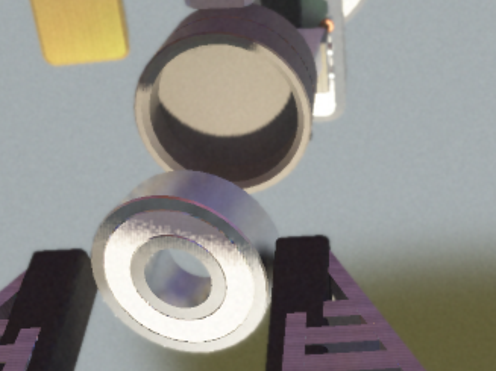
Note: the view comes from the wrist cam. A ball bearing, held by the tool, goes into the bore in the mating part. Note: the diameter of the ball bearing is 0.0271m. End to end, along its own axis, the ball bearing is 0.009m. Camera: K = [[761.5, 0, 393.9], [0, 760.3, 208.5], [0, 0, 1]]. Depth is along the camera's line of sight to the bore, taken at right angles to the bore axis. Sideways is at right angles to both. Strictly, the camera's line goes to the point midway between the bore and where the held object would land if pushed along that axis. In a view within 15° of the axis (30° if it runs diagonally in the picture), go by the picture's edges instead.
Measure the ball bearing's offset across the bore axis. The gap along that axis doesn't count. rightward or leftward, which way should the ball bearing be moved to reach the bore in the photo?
leftward
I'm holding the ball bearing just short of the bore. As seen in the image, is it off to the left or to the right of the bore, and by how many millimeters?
To the right, 4.0 mm
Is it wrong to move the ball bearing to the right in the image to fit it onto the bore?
Yes
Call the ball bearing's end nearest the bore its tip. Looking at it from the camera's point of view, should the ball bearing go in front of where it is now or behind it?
front
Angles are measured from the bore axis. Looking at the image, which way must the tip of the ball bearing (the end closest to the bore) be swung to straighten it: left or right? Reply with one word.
left
